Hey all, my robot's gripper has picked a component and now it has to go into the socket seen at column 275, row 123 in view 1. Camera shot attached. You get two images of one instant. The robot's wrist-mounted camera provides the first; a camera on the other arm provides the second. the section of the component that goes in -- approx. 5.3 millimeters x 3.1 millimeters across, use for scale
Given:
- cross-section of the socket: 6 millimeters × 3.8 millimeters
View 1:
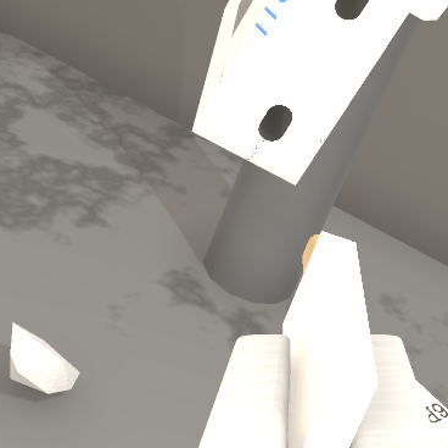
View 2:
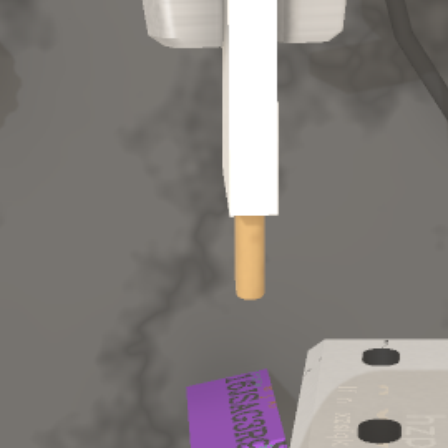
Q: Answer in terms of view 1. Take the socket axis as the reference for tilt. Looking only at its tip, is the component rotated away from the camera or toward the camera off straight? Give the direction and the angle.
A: Away from the camera, 8°
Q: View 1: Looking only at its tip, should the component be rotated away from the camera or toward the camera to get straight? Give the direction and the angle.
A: Toward the camera, 8°
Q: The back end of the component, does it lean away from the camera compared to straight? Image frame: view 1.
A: No
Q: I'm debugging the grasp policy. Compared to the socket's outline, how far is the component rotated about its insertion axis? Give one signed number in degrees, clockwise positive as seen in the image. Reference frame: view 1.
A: -9°
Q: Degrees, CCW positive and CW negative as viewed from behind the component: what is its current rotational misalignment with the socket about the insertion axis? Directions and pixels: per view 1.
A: 9°
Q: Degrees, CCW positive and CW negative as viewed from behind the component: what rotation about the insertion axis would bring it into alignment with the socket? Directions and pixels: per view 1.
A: -9°
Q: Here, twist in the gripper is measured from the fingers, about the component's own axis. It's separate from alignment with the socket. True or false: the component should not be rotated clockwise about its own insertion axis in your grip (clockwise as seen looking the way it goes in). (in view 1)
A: True
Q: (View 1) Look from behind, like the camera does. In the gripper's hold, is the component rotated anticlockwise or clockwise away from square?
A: It's rotated clockwise by 21 degrees.
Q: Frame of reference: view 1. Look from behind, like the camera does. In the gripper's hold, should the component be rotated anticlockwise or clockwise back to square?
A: It should be rotated anticlockwise by 21 degrees.
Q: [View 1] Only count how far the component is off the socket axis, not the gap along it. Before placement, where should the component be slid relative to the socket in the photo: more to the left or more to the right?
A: It should be slid more to the left.
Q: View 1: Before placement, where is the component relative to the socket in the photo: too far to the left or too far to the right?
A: It's too far to the right.
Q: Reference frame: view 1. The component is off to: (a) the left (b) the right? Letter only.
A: b
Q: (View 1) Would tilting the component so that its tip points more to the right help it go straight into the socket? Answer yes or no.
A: yes
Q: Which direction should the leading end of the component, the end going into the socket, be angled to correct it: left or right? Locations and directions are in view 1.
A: right
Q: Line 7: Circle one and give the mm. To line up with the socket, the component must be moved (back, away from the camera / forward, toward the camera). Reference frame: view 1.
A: Forward, toward the camera, 19 mm
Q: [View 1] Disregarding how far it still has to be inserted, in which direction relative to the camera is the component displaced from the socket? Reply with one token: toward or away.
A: away
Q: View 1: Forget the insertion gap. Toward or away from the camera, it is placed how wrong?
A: Too far away from the camera
